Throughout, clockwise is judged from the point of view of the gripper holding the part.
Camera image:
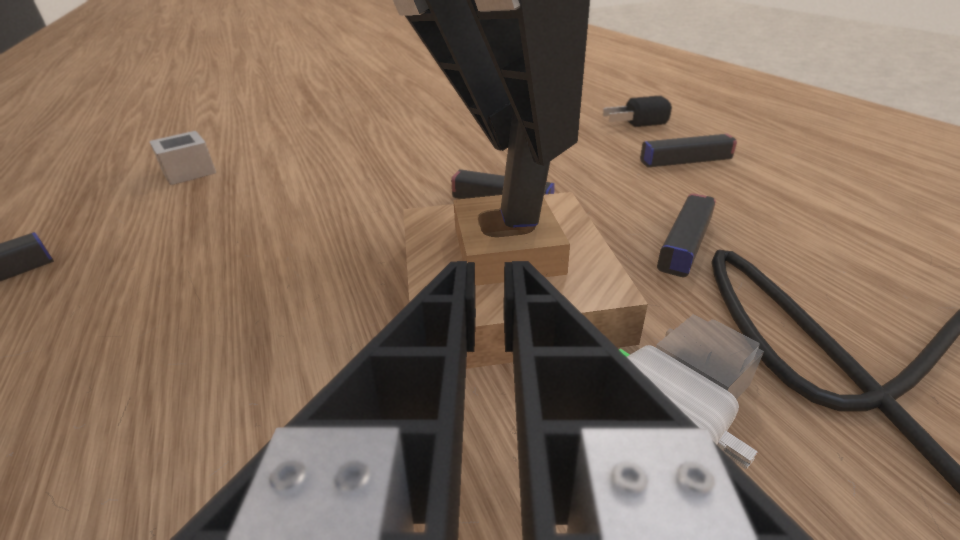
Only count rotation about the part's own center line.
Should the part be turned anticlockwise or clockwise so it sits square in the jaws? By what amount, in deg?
anticlockwise, 21°

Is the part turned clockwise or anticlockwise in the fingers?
clockwise
